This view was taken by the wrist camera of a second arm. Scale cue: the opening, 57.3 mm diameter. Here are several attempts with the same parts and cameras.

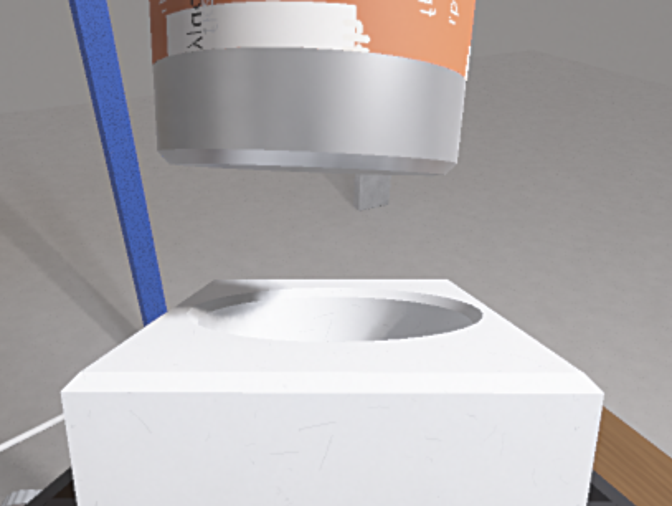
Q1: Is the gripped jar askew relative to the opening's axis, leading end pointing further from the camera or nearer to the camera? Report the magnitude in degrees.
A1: 1° further

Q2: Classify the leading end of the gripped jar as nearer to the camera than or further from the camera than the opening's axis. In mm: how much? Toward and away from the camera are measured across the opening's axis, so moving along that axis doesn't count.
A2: 4 mm nearer
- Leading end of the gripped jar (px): [307, 170]
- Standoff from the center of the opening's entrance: 27 mm

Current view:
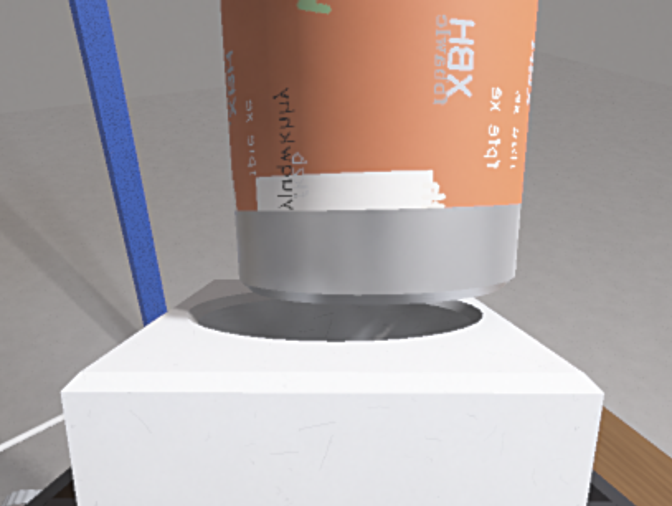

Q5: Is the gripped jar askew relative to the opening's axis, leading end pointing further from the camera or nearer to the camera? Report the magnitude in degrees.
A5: 0°

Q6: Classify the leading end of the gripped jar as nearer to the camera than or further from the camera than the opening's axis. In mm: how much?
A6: 1 mm nearer
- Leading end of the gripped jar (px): [374, 283]
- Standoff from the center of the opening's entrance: 5 mm

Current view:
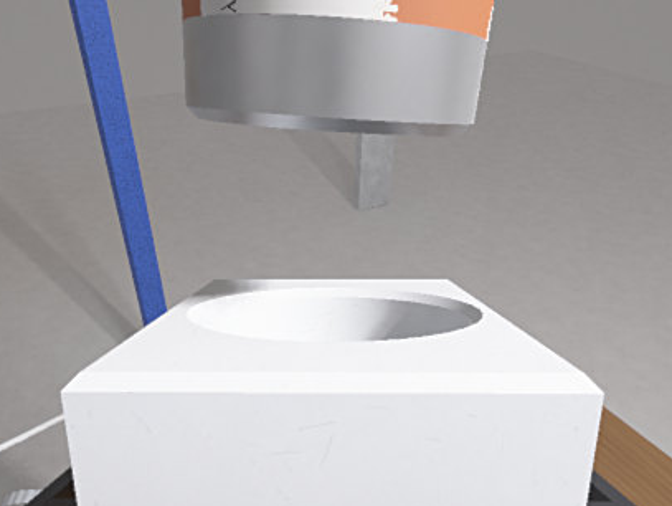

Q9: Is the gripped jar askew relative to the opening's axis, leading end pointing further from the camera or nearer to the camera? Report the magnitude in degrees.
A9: 8° further

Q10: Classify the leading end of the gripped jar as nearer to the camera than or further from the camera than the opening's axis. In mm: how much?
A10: 3 mm further
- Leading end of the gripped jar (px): [329, 125]
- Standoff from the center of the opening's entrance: 36 mm

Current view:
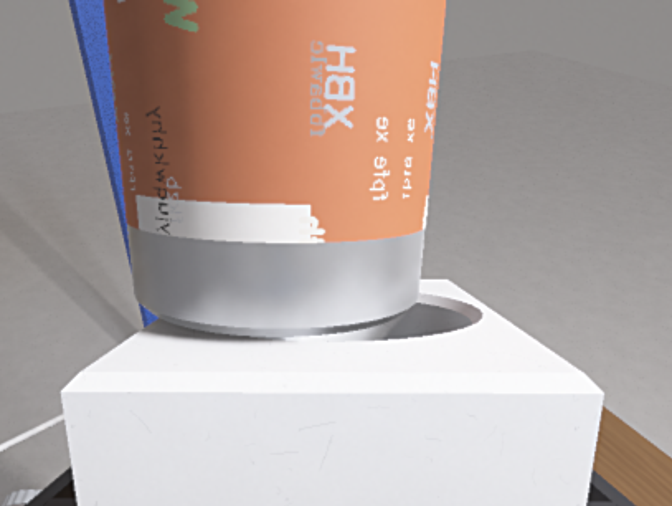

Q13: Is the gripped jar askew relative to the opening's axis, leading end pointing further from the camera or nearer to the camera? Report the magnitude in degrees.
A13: 5° further

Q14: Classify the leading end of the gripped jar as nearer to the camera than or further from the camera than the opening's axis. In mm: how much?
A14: 6 mm nearer
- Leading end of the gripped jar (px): [278, 298]
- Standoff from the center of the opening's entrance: 3 mm

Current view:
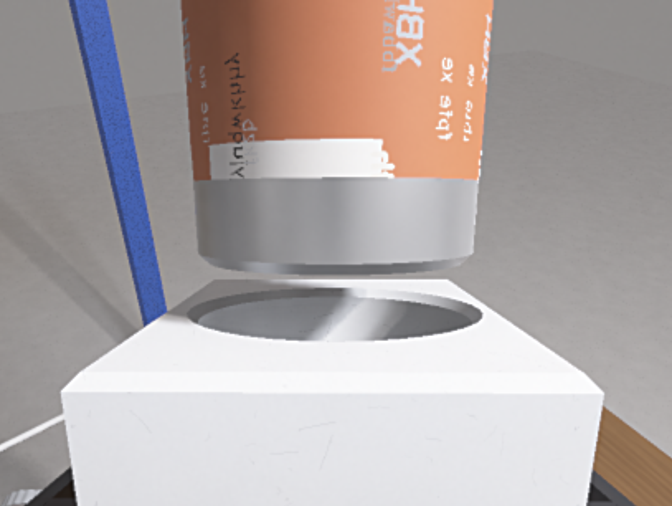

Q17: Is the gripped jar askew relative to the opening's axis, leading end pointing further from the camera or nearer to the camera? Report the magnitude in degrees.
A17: 0°

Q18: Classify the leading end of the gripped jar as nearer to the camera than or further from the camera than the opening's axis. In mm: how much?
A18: 0 mm
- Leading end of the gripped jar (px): [334, 260]
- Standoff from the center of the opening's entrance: 10 mm

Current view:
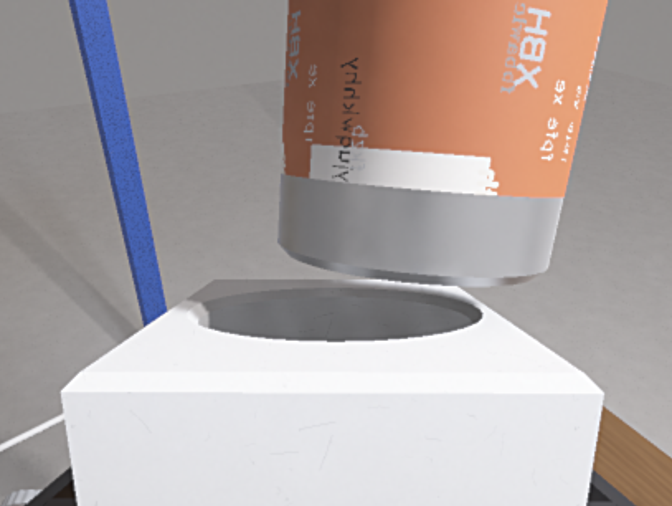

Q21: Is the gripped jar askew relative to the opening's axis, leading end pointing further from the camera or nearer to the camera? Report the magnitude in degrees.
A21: 4° further

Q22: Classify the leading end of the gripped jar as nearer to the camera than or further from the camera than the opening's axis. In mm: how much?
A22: 4 mm further
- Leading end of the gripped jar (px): [408, 259]
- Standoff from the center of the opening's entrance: 10 mm

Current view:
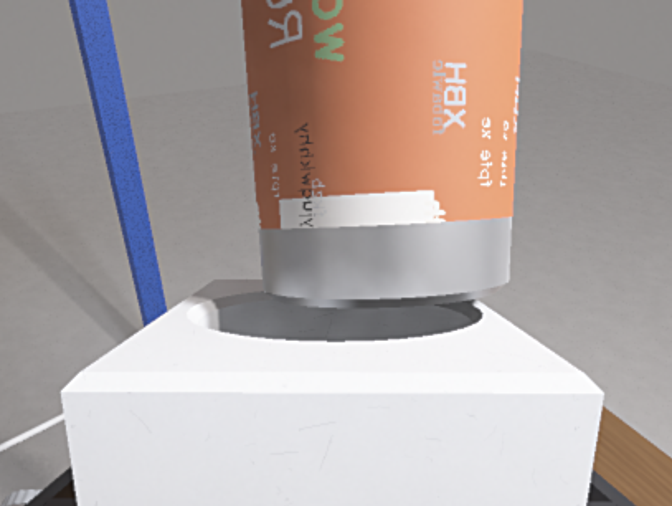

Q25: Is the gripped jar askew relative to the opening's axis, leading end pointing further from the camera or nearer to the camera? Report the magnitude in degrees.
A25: 1° nearer

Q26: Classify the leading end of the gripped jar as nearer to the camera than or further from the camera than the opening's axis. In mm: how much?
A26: 13 mm further
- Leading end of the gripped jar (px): [383, 290]
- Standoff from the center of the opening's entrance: 2 mm

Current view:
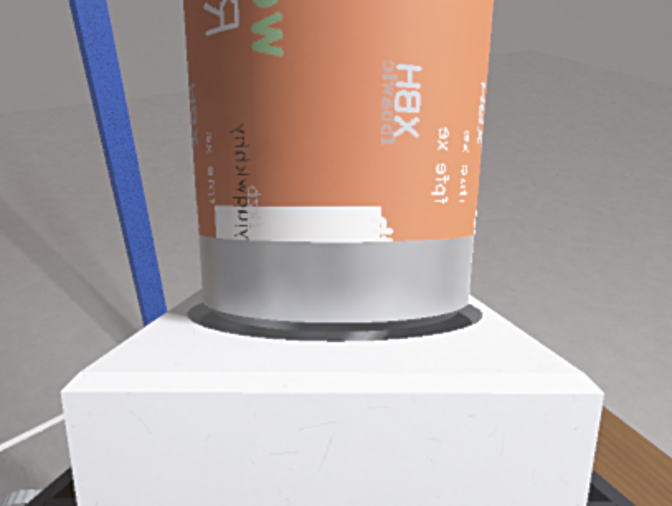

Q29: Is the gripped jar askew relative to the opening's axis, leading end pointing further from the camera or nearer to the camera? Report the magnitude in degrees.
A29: 0°

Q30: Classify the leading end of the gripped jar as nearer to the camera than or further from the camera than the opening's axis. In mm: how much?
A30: 1 mm further
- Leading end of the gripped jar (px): [334, 305]
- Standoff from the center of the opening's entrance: 0 mm
